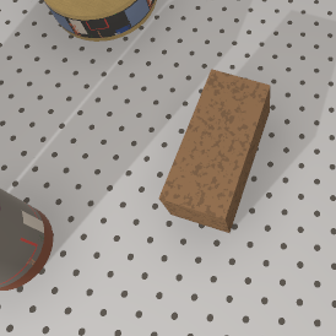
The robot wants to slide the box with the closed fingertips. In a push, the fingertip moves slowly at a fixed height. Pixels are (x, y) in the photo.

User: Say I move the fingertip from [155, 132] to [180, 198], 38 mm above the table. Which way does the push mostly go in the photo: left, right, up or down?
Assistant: down

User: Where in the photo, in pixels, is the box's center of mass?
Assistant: [220, 150]

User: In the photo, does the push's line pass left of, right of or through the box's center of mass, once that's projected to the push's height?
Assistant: Left of it

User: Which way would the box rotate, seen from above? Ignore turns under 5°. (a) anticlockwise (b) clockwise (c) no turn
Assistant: a
